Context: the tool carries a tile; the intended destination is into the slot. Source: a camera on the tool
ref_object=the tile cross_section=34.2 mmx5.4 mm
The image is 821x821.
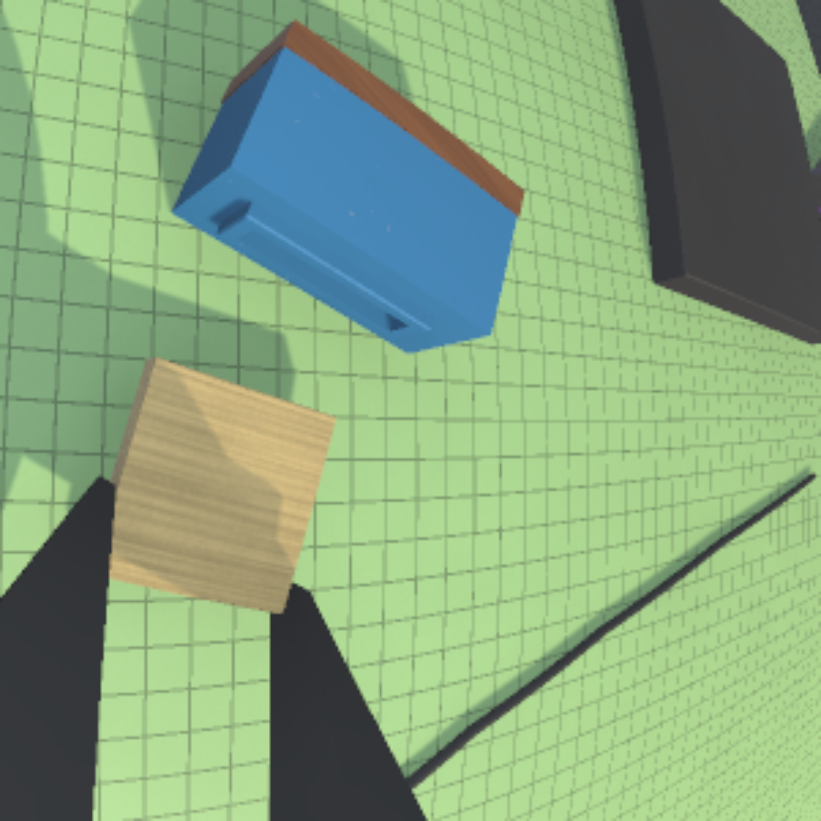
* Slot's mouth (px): [325, 283]
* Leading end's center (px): [244, 388]
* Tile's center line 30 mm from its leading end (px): [195, 561]
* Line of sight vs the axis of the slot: 65°
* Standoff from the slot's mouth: 22 mm
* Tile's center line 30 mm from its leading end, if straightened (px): [178, 556]
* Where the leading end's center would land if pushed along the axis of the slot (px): [287, 277]
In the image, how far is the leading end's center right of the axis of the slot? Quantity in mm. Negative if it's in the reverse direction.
-7
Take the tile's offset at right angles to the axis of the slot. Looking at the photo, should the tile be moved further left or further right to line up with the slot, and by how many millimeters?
Further right, 7 mm
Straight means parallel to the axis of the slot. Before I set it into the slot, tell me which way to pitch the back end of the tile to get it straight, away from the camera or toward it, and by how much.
Toward the camera by 8°
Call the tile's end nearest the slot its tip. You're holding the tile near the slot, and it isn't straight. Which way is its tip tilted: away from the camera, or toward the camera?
toward
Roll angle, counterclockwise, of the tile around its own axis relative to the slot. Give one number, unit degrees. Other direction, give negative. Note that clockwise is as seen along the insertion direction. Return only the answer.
1
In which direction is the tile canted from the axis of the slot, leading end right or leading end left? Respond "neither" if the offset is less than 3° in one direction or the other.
Left
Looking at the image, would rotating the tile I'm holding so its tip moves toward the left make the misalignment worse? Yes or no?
Yes
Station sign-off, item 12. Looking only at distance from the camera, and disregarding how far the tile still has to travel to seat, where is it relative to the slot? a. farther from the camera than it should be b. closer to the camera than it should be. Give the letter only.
a
